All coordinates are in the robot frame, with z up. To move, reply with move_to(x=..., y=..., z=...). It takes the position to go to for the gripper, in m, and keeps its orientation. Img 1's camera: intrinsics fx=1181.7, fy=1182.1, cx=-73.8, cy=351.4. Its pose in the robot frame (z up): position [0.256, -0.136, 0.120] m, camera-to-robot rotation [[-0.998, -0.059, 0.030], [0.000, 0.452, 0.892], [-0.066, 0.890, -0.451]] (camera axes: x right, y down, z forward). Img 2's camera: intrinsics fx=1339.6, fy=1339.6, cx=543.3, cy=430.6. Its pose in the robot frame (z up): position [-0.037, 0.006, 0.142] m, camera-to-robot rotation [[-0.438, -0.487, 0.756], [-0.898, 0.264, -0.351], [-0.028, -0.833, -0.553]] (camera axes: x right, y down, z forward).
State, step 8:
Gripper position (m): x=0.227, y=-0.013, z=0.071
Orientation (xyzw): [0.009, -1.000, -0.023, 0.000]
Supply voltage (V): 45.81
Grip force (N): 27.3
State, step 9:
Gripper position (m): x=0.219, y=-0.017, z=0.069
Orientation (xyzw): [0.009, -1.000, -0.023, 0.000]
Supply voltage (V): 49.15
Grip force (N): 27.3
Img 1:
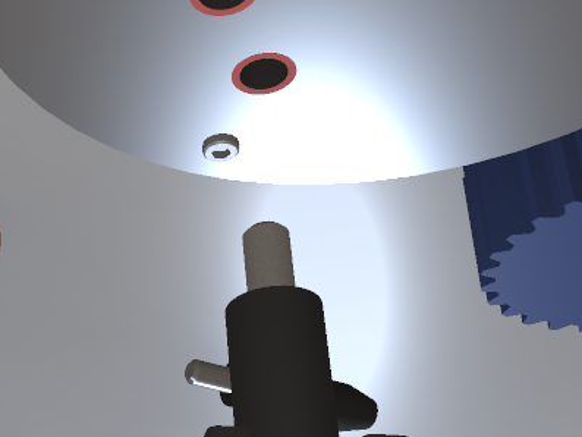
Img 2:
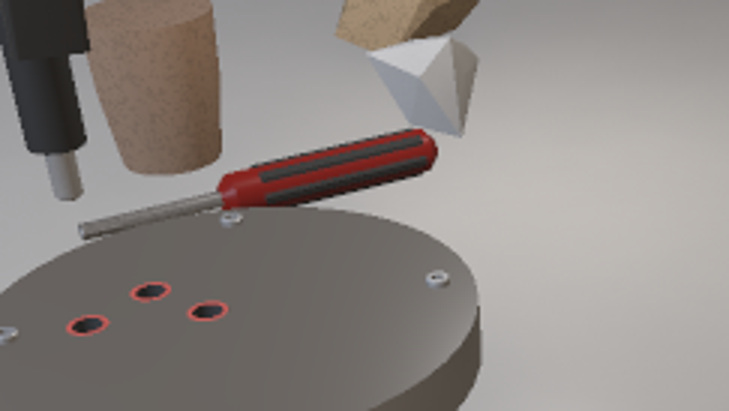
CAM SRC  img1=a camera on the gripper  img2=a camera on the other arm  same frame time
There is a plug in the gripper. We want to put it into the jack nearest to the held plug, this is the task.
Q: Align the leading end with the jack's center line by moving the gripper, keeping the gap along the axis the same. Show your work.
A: Now at x=0.219, y=-0.017, z=0.069
Move by x=-0.002, y=0.003, z=0.000
x: 0.219 - 0.002 = 0.217
y: -0.017 + 0.003 = -0.014
z: 0.069 + 0.000 = 0.069
Answer: move_to(x=0.217, y=-0.014, z=0.069)
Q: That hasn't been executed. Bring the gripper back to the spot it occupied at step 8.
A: move_to(x=0.227, y=-0.013, z=0.071)
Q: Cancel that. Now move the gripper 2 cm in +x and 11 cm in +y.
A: move_to(x=0.239, y=0.093, z=0.069)
